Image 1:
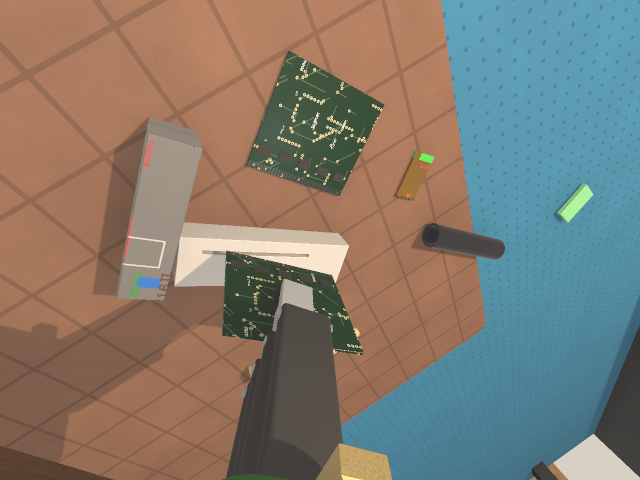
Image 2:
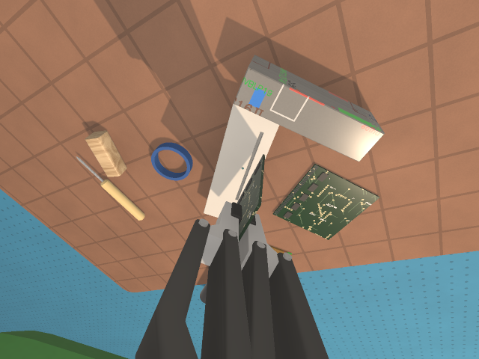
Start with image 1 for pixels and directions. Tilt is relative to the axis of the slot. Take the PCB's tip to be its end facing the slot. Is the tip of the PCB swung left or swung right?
It's swung right.
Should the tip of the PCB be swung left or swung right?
It should be swung left.
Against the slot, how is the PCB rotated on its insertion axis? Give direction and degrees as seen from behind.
Clockwise 7.0°
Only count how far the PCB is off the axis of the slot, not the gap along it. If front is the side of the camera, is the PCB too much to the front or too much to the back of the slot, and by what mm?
Too much to the back, 4.0 mm.
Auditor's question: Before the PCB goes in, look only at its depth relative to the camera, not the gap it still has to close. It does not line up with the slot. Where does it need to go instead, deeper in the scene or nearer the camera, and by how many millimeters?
Nearer the camera, 4.0 mm
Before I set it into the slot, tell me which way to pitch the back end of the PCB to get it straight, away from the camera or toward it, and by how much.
Away from the camera by 5.0°
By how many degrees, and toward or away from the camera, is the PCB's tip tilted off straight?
5.0 degrees, away from the camera.
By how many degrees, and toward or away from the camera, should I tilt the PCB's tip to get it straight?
5.0 degrees, toward the camera.
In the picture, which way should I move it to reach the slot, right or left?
left
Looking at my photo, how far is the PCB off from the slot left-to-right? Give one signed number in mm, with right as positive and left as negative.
+10.3 mm
